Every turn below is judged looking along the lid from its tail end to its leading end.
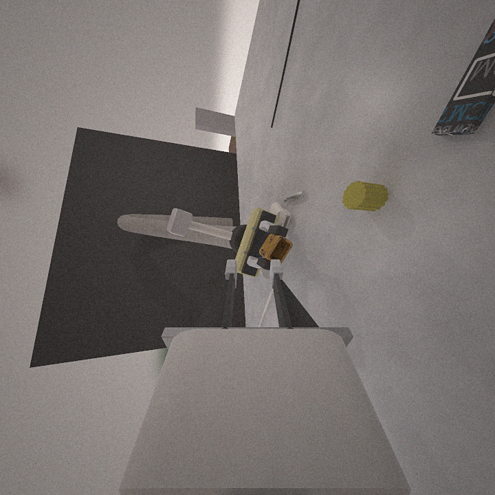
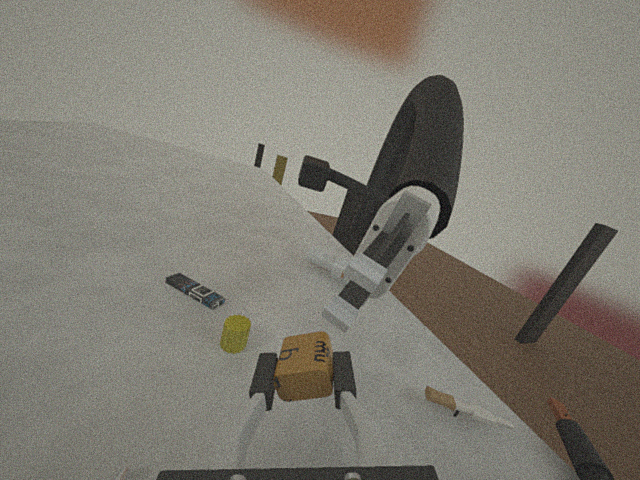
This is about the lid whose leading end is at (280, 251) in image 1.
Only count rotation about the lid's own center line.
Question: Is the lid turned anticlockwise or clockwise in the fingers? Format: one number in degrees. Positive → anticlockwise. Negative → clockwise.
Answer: 13
